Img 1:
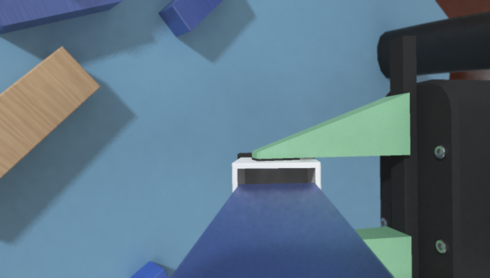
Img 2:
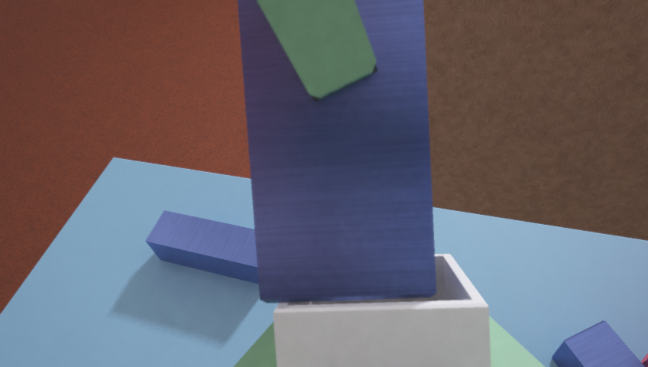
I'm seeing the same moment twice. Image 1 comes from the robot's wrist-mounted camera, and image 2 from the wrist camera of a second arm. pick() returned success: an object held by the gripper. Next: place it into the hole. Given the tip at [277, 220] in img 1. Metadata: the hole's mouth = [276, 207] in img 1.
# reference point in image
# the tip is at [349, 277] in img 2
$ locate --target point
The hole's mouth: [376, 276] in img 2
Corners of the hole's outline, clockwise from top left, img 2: [309, 260], [443, 255], [472, 300], [286, 305]
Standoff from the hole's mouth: 0.1 mm
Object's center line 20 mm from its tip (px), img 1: [278, 238]
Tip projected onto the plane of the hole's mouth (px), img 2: [349, 278]
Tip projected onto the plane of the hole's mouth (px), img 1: [277, 220]
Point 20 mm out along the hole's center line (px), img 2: [370, 158]
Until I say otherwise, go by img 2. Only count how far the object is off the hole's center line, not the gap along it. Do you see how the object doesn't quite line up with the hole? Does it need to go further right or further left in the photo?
It needs to go further right.
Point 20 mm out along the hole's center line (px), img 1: [276, 221]
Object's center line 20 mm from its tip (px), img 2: [342, 159]
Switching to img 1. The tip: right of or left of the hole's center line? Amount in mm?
0.4 mm right
